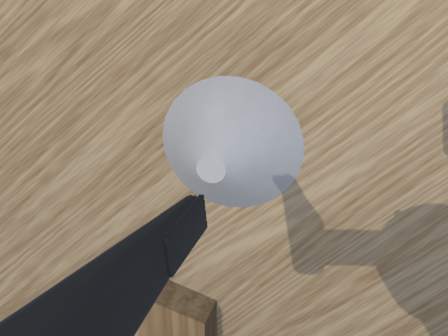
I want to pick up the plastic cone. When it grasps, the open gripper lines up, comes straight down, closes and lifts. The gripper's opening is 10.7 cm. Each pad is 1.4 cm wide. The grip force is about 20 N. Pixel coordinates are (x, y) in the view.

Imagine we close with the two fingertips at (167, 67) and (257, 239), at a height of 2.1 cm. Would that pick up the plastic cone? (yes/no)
no
